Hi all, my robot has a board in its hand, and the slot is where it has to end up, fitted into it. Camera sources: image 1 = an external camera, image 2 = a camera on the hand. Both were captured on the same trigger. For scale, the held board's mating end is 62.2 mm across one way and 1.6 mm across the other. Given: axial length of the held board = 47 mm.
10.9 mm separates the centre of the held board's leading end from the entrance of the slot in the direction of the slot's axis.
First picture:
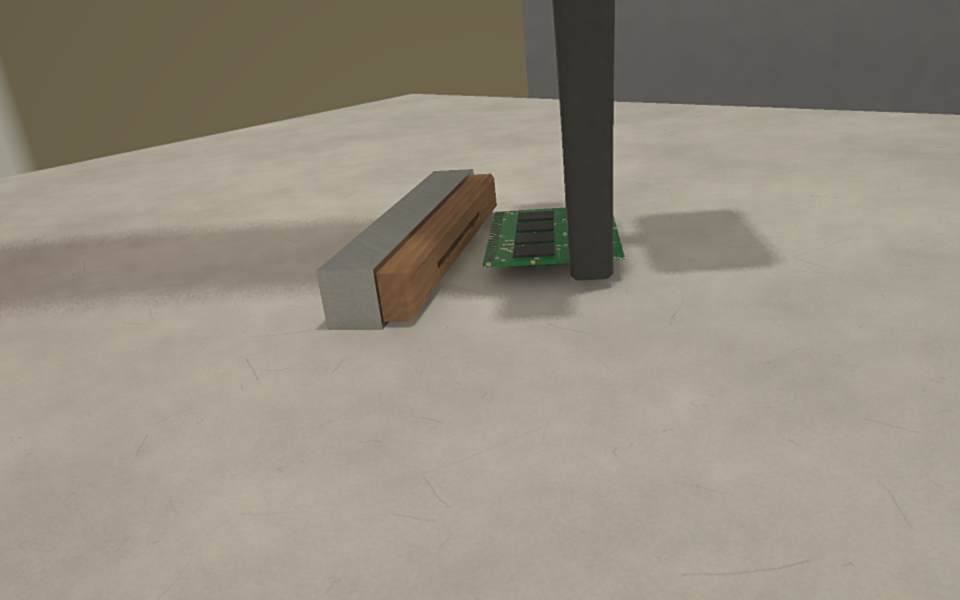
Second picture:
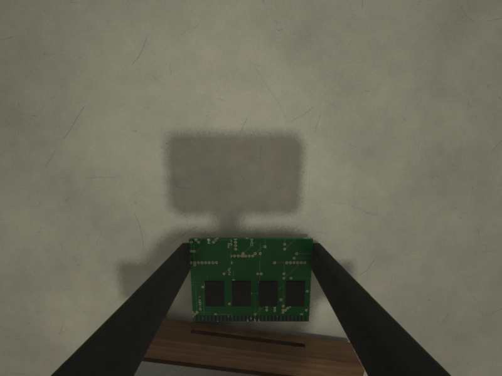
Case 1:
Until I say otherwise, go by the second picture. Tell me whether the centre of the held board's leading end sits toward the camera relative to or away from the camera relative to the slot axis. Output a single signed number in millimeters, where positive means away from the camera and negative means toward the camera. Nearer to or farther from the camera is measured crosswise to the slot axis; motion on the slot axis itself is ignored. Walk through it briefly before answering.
The second picture: leading end at (251, 320), slot at (248, 337)
The first picture: leading end at (489, 236), slot at (461, 237)
Let g be the gap along the axis, d the offset away from the second picture's camera, and s the offset to the right in the second picture
s ≈ -0.1 mm
In the second picture it looks 7.6 mm out along the axis: 0.7 g + 0.71 d = 7.6
In the first picture it looks -0.1 mm across the axis (down is positive): 0.98 d + 0.18 s = -0.1
Solving: g = 10.9 mm, d = -0.1 mm
So: -0.1
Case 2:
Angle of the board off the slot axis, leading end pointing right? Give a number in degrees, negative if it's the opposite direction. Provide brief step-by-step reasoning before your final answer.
Leading end at (251, 320)
30 mm back along its center line: (251, 269)
If it were straight, that would be at (259, 270)
The difference has a component of 8.5 px left
At about 1.94 px/mm, that's 8.5 / 1.94 = 4.4 mm
Its rear end leans asin(4.4 / 30) = 8° that way, so its leading end points right
So: 8
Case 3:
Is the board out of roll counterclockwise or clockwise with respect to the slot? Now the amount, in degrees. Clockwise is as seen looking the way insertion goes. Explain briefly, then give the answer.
Across its leading end, its midline runs from (195, 320) to (306, 320)
Matched to the slot, that would run from (195, 320) to (306, 320)
So it's rolled about 0°
So: 0 degrees
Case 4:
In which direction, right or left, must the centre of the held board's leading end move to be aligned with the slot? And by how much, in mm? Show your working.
Leading end at (251, 320), slot at (248, 337)
Gap along the axis ≈ 10.9 mm
Pushed straight in, it lands at (248, 337)
Its miss has a component of 0.2 px left
Scale that way ≈ 1.83 px/mm
Offset = 0.2 / 1.83 = 0.1 mm
So: Right, 0.1 mm
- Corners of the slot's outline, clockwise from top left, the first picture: (479, 211), (480, 216), (438, 269), (438, 263)
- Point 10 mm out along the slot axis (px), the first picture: (487, 237)
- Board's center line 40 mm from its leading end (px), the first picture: (597, 230)
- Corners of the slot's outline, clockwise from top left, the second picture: (192, 328), (303, 342), (304, 346), (191, 332)
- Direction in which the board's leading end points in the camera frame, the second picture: [0.00, 0.99, 0.16]
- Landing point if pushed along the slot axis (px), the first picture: (461, 237)
